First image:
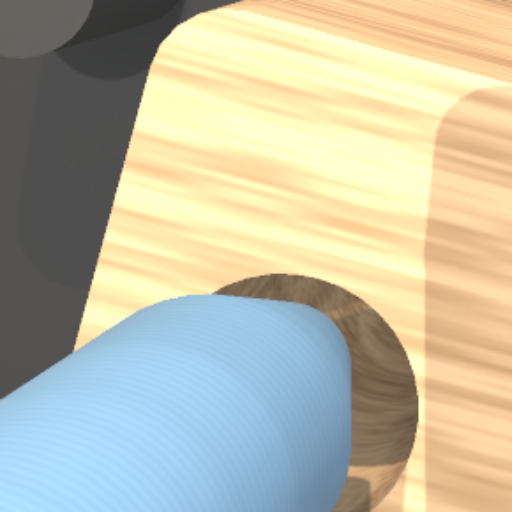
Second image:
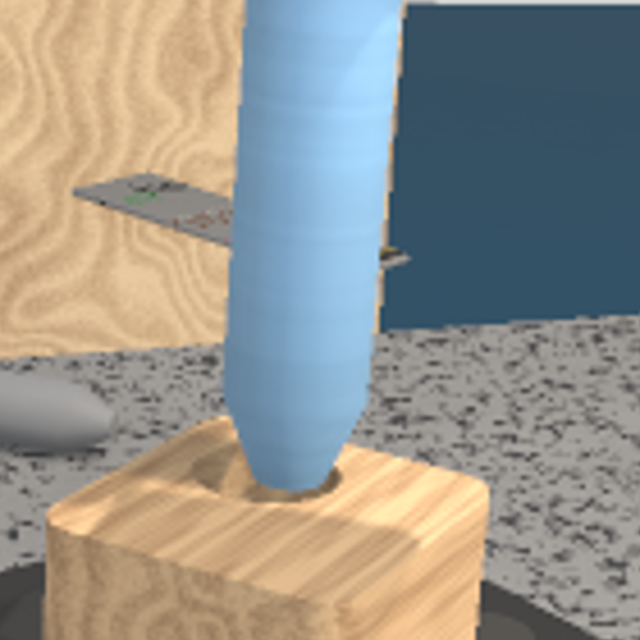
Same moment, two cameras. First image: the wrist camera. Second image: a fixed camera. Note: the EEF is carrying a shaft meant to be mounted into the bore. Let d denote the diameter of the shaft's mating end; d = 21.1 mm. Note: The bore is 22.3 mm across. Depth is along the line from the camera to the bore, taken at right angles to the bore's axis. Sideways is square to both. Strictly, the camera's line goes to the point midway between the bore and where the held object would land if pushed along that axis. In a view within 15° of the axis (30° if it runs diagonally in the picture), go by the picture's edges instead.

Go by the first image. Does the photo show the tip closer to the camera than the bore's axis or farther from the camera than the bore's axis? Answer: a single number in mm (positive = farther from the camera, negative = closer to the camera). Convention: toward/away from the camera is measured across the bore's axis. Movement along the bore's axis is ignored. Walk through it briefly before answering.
The first image: tip at (285, 367), bore at (282, 409)
The second image: tip at (289, 476), bore at (266, 473)
Let g be the gap along the axis, d the offset away from the first image's camera, and s the offset downward in the first image
s ≈ -2.3 mm
In the first image it looks -2.2 mm out along the axis: 0.54 g + 0.84 d + 0.01 s = -2.2
In the second image it looks -0.3 mm out along the axis: 0.92 g + 0.33 d - 0.2 s = -0.3
Solving: g = 0.1 mm, d = -2.7 mm
Final answer: -2.7
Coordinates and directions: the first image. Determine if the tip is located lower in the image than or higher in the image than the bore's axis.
higher
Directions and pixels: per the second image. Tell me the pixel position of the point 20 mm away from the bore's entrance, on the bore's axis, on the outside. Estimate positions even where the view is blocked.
(274, 345)
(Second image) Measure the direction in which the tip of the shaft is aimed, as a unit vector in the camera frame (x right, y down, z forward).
[-0.10, 0.92, 0.38]
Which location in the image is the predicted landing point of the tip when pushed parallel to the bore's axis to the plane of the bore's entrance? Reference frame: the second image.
(289, 477)
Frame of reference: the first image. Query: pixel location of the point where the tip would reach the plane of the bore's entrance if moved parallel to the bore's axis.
(286, 366)
